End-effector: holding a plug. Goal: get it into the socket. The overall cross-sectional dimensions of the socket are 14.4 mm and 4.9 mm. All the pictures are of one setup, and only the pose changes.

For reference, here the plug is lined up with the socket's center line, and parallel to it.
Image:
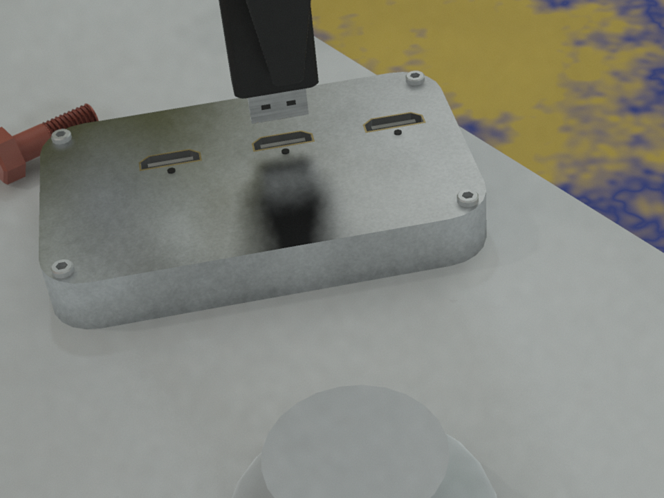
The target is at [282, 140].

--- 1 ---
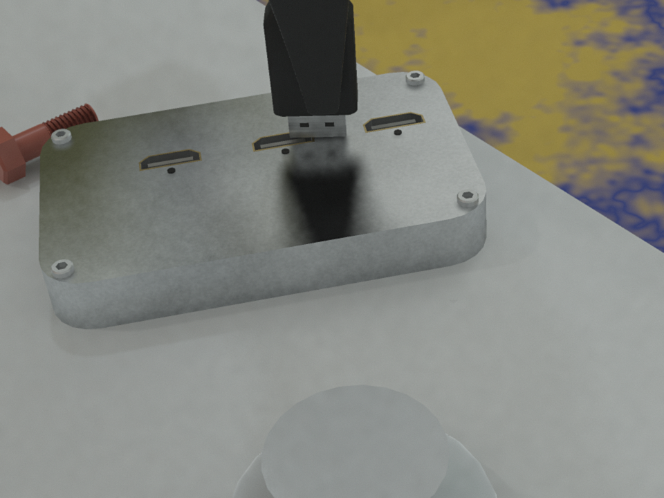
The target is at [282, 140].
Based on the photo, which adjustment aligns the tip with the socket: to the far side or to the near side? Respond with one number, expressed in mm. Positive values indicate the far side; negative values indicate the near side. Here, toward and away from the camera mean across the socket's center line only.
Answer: -1
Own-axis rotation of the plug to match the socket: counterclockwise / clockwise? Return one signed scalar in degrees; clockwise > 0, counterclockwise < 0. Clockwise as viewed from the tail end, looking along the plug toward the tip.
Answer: -12
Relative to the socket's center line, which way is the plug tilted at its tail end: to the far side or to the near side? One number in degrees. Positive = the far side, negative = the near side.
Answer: -7

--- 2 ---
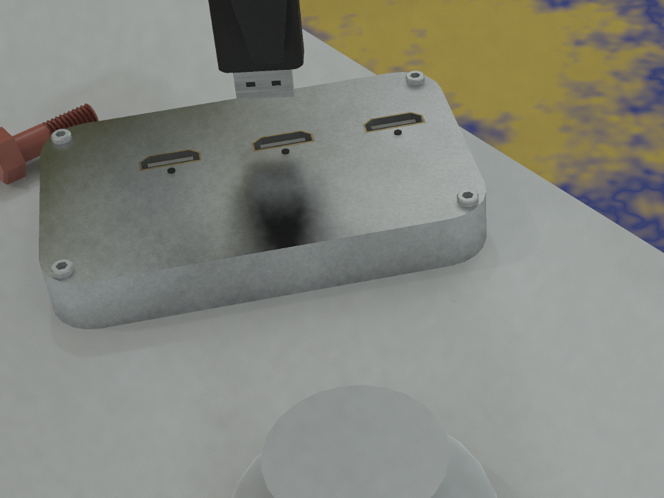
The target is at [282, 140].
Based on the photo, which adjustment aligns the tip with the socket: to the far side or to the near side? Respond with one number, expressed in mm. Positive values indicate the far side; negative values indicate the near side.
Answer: -4
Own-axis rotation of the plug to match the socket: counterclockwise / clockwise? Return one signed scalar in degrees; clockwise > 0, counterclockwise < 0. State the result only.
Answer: -11
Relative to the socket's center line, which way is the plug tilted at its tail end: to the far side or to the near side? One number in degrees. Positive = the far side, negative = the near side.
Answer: 2

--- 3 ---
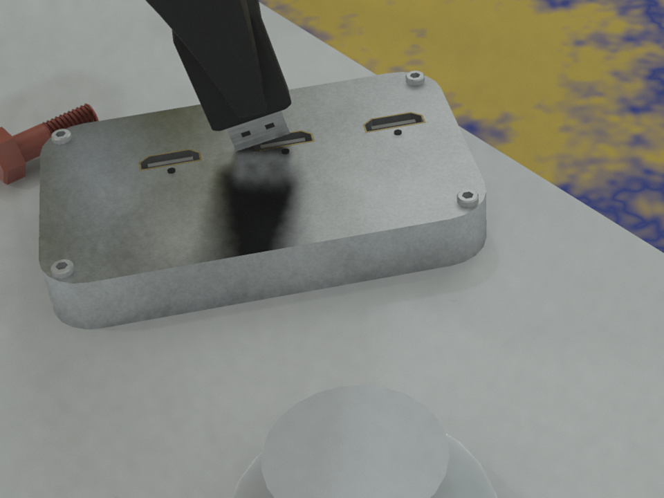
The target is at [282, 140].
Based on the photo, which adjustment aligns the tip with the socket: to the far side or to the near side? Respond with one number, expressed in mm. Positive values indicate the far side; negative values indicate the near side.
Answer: 0
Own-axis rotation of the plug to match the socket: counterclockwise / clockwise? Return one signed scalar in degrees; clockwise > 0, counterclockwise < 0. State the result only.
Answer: -1
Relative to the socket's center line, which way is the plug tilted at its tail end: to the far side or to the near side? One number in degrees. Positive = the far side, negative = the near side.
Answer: -3

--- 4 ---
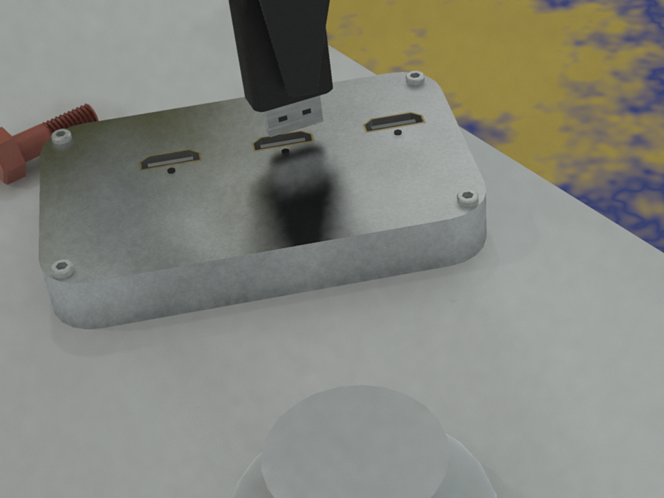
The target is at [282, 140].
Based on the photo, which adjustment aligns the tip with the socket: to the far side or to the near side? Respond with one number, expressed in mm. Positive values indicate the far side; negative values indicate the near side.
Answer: 0
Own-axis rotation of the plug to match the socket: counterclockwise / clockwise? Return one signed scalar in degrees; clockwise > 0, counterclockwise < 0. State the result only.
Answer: 12
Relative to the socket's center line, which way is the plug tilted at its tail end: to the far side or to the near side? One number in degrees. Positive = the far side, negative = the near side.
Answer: 2

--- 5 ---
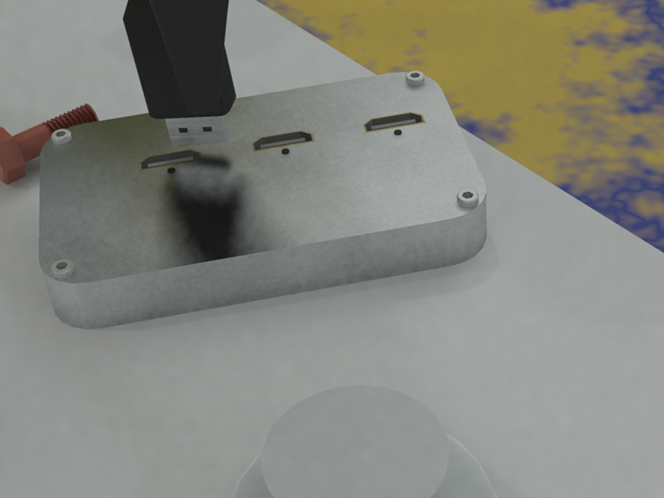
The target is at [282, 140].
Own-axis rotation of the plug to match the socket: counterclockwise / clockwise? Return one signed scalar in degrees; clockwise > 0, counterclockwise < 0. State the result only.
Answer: -20
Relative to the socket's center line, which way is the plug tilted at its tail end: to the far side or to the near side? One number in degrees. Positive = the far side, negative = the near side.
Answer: 4

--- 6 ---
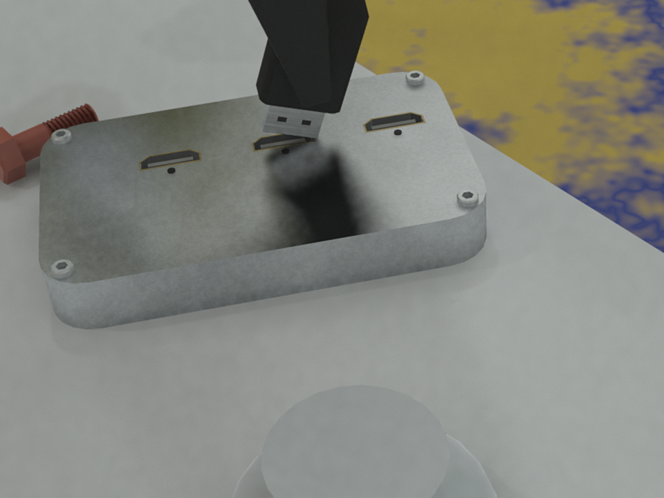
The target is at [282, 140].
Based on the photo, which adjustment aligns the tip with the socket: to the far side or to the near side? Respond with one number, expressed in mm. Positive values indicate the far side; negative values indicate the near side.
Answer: 0
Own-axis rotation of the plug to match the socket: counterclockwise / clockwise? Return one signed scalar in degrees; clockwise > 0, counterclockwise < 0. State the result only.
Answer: 0
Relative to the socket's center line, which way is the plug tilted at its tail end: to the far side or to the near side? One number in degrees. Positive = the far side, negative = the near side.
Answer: 2
